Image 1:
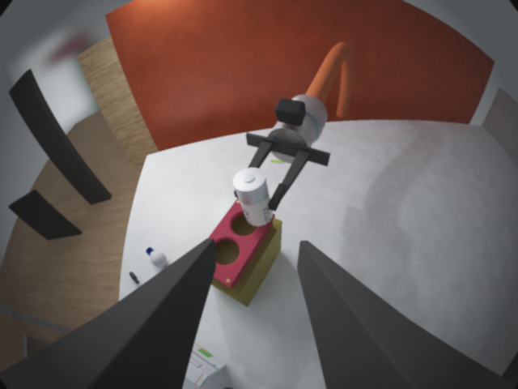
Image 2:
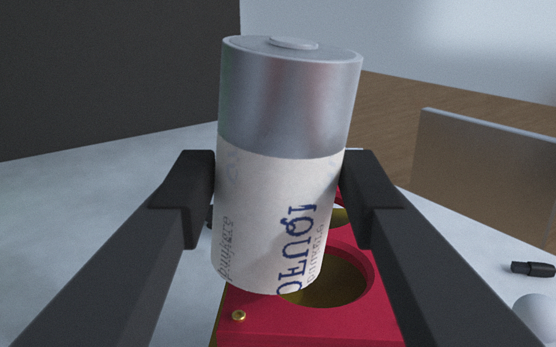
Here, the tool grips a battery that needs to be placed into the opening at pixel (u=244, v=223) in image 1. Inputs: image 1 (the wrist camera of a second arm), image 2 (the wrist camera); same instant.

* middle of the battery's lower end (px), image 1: (259, 214)
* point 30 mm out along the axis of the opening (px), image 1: (240, 210)
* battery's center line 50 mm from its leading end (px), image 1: (251, 186)
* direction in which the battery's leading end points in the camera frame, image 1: [0.16, 0.65, 0.75]
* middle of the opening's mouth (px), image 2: (316, 267)
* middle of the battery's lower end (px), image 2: (266, 256)
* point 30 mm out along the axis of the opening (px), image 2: (320, 188)
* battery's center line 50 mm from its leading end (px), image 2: (287, 92)
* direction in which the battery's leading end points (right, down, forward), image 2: [-0.11, 0.89, 0.43]
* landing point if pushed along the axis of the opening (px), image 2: (266, 291)
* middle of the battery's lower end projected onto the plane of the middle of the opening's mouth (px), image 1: (260, 220)

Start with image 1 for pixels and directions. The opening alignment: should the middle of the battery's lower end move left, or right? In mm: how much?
left, 20.7 mm

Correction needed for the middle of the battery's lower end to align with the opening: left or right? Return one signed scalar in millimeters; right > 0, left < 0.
-20.7

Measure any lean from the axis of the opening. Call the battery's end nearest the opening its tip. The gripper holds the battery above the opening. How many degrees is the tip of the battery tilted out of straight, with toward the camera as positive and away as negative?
+5°

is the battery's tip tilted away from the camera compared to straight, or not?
no

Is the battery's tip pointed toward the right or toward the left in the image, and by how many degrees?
Toward the right, 5°

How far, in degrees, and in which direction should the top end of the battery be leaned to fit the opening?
5° to the right
